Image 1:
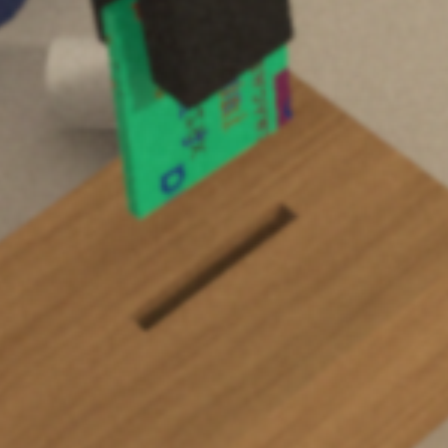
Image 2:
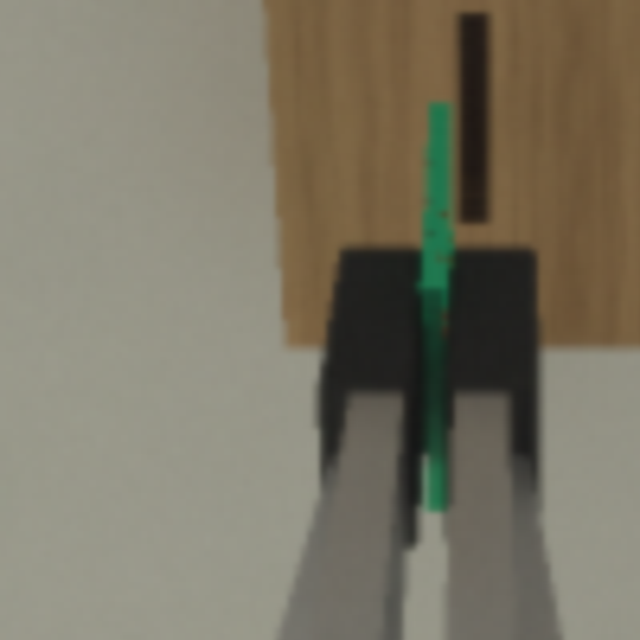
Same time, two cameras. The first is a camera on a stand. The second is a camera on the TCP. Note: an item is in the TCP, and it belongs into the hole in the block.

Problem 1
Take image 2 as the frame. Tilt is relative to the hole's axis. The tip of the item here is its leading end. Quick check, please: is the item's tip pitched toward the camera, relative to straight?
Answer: Yes
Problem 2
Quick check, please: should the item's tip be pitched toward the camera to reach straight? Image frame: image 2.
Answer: No
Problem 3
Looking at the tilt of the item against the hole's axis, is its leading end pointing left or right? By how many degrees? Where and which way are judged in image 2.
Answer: Left, 1°
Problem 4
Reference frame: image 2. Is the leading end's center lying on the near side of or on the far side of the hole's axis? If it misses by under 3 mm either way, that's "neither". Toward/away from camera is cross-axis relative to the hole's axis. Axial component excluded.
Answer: neither
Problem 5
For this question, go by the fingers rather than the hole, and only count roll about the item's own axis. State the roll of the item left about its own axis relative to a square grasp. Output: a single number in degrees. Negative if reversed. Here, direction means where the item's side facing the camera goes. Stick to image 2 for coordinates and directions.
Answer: 0
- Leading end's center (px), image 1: [212, 165]
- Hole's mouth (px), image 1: [215, 265]
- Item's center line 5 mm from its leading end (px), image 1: [209, 135]
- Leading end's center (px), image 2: [441, 209]
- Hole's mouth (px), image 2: [473, 120]
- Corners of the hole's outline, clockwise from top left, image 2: [456, 11], [489, 11], [489, 223], [458, 223]
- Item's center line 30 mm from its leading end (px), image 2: [436, 390]
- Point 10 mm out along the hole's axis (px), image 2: [472, 160]
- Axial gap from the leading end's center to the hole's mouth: 0.0208 m
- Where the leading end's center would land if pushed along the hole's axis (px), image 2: [447, 122]
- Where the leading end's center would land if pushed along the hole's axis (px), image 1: [231, 277]
